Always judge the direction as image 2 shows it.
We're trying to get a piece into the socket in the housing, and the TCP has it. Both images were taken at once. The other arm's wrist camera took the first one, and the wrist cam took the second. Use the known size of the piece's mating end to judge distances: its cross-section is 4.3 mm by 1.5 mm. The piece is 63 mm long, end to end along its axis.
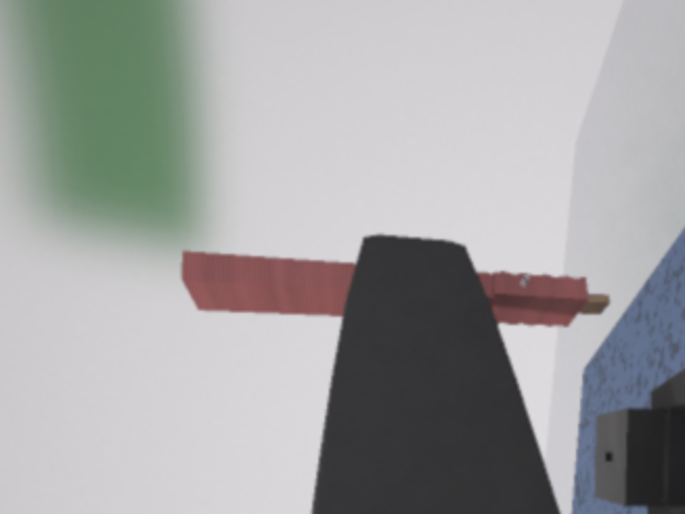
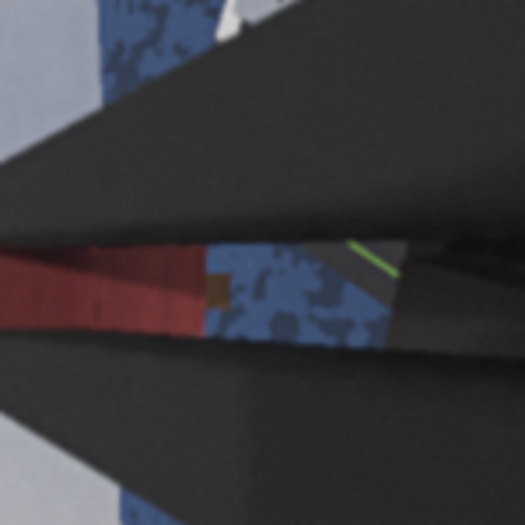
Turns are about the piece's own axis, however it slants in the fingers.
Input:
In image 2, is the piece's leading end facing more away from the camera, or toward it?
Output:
Away
